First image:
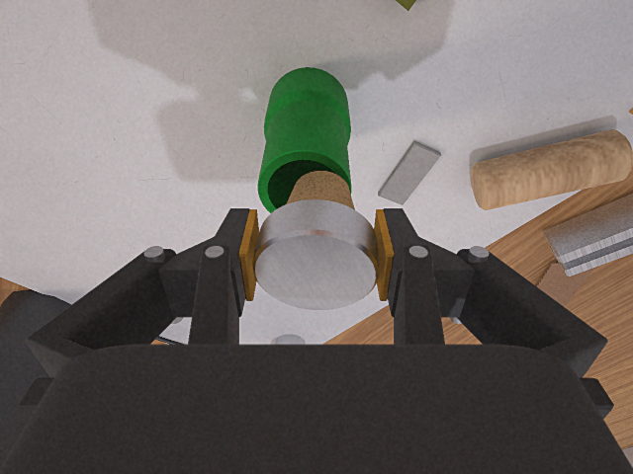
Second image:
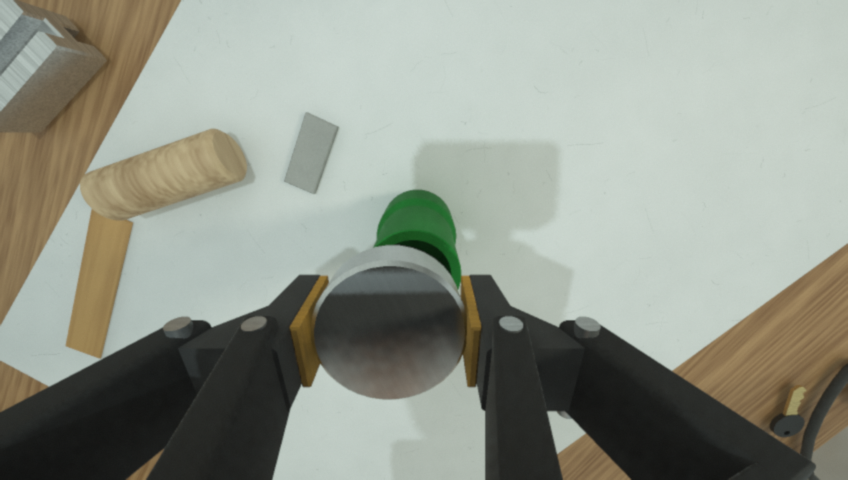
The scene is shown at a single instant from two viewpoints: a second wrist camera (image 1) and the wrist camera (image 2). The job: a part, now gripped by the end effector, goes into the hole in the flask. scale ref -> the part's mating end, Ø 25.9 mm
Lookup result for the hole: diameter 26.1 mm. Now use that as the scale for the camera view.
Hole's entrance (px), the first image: [304, 191]
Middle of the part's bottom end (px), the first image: [321, 193]
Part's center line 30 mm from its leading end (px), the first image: [316, 258]
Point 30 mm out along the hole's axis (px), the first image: [301, 252]
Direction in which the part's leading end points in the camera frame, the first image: [0.06, -0.72, 0.69]
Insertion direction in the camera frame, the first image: [0.01, -0.68, 0.73]
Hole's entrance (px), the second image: [413, 276]
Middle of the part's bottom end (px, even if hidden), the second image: [395, 277]
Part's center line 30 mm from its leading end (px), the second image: [391, 321]
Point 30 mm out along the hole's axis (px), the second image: [409, 325]
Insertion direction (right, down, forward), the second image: [-0.01, -0.31, 0.95]
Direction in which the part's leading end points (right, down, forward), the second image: [-0.06, -0.26, 0.96]
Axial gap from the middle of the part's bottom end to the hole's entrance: 0.9 mm
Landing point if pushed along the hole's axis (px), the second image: [396, 275]
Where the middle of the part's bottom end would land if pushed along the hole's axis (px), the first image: [321, 192]

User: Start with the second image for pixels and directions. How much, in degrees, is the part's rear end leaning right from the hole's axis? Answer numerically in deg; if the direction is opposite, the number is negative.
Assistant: 3

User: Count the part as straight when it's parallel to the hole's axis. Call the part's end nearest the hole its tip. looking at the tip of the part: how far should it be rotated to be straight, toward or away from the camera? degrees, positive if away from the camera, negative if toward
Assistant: -4°

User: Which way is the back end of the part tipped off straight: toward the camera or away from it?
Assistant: The back end is tipped toward the camera.
